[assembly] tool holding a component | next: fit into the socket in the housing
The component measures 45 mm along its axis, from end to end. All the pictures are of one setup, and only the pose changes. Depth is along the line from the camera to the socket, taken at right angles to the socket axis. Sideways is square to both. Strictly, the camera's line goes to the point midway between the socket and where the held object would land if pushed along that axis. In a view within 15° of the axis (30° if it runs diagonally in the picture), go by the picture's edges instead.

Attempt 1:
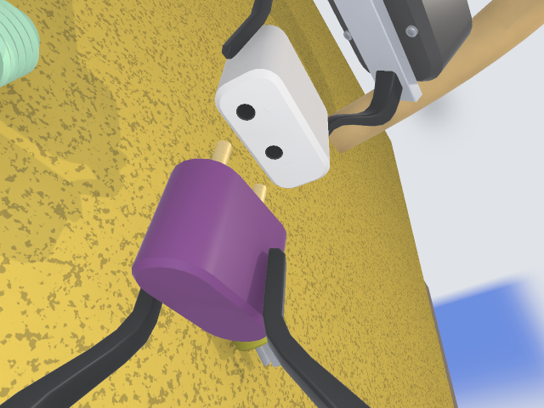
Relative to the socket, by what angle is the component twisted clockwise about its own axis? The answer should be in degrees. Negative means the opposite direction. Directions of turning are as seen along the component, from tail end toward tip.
0
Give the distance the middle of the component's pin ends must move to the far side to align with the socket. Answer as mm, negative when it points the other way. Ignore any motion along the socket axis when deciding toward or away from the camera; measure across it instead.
4.5
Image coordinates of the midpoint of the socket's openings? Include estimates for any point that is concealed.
[260, 133]
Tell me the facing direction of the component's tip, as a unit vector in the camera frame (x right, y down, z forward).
[0.14, -0.77, 0.62]

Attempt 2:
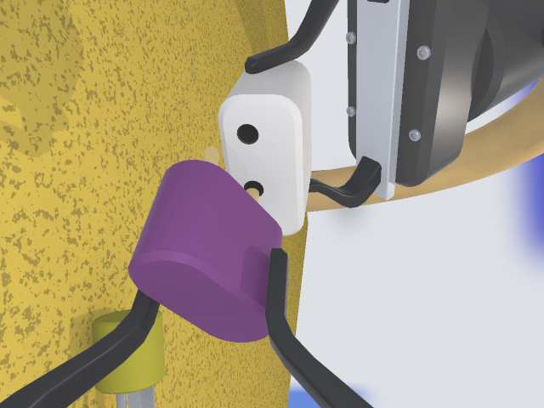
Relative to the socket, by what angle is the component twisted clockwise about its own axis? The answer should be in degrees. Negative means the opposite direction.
-30
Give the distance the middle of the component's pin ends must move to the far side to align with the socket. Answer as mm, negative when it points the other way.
-3.6
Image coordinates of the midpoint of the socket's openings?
[250, 163]
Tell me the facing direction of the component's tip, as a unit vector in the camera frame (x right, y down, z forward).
[0.07, -0.72, 0.69]

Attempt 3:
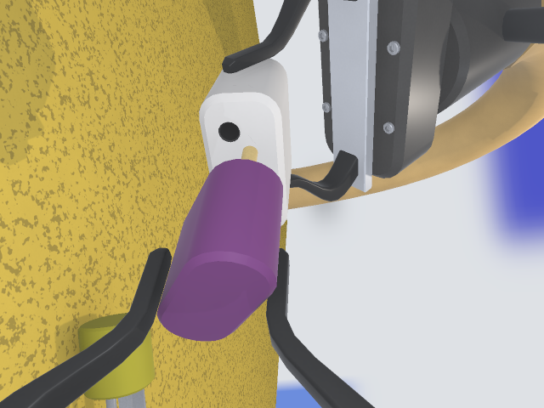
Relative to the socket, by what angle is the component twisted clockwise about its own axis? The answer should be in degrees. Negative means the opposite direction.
31
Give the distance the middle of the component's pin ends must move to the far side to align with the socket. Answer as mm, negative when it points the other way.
-0.7
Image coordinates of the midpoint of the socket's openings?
[233, 160]
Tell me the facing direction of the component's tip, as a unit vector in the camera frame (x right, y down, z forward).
[0.07, -0.72, 0.69]

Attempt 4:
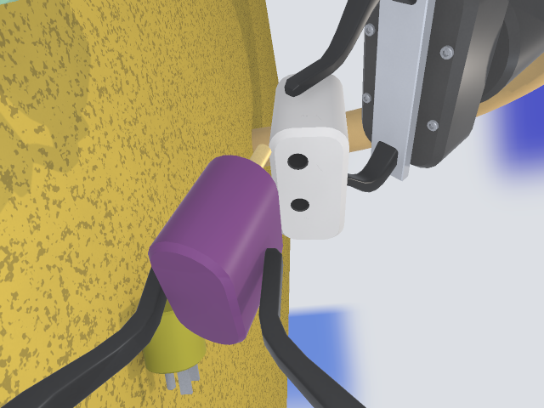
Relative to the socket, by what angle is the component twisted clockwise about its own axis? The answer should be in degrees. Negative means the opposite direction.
1
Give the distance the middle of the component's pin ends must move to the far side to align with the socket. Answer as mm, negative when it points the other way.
9.5
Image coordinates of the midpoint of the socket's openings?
[298, 184]
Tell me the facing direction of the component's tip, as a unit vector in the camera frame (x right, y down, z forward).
[0.34, -0.69, 0.64]

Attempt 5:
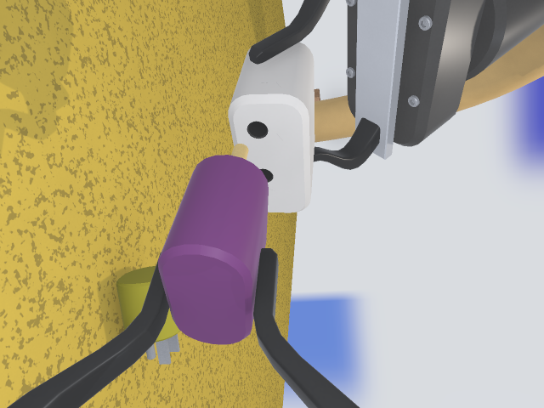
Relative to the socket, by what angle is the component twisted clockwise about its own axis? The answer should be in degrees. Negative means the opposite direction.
7
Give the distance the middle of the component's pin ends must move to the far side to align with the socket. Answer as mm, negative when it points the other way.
0.3
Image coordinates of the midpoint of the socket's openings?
[260, 154]
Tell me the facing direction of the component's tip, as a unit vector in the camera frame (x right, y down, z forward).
[0.12, -0.70, 0.70]

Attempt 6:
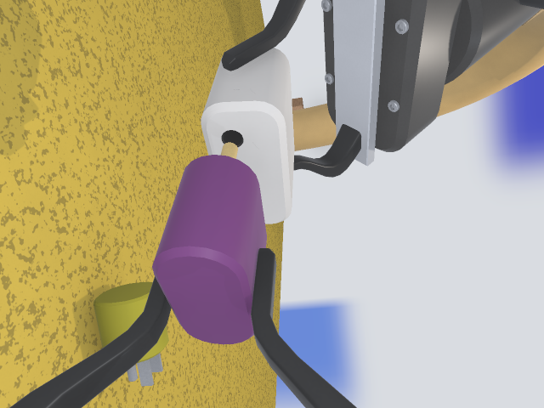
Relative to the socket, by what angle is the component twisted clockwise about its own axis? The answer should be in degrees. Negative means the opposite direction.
0
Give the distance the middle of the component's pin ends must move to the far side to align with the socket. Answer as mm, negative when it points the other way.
0.0
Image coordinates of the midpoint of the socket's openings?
[237, 164]
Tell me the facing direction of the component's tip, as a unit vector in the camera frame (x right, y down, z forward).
[0.07, -0.72, 0.69]

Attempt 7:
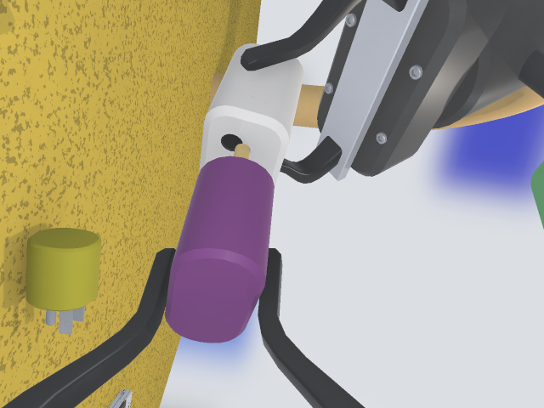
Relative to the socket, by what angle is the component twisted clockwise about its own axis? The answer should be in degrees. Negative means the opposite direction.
2
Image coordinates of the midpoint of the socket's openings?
[227, 165]
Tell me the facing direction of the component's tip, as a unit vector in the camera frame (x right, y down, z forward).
[0.07, -0.72, 0.69]

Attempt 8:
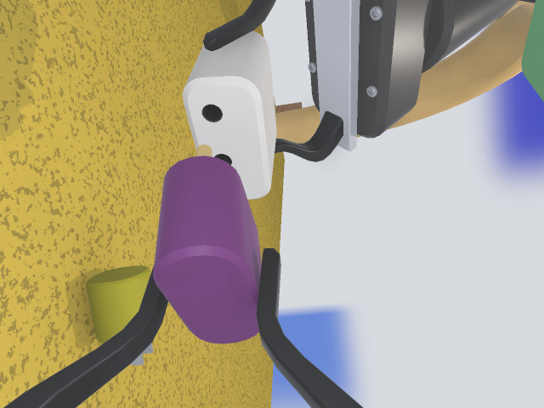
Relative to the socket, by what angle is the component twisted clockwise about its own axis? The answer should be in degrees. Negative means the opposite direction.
-6
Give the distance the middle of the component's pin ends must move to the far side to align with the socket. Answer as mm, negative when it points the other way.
-1.0
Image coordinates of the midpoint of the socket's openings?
[217, 138]
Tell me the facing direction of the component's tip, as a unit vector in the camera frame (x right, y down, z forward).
[-0.11, -0.70, 0.70]
